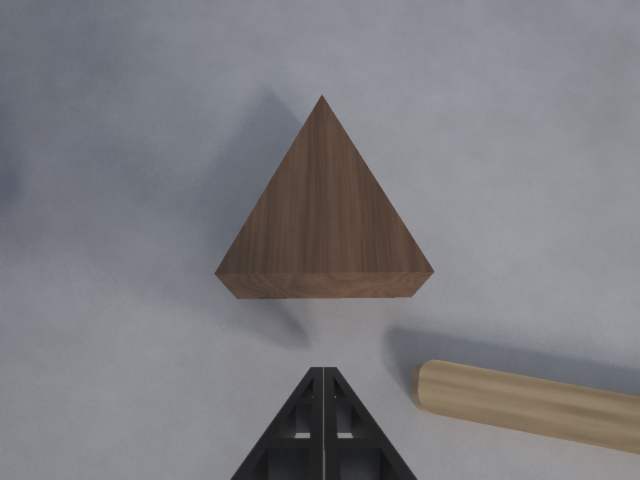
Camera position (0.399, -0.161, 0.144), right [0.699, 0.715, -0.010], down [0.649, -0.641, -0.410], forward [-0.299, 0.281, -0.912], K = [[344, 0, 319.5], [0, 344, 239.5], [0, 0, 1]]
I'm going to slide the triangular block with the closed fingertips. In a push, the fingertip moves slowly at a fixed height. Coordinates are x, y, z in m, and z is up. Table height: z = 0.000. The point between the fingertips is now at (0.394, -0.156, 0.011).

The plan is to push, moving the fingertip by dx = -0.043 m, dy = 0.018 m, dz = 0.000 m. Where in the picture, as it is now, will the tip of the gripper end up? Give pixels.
(281, 260)

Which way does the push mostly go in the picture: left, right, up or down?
up

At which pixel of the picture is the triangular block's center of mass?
(323, 223)

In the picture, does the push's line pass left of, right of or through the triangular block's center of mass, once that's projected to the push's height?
Left of it

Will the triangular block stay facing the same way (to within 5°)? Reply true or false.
false

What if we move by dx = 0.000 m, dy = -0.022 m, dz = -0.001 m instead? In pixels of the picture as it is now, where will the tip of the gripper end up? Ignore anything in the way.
(278, 421)

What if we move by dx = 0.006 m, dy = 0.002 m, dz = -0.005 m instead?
(338, 380)
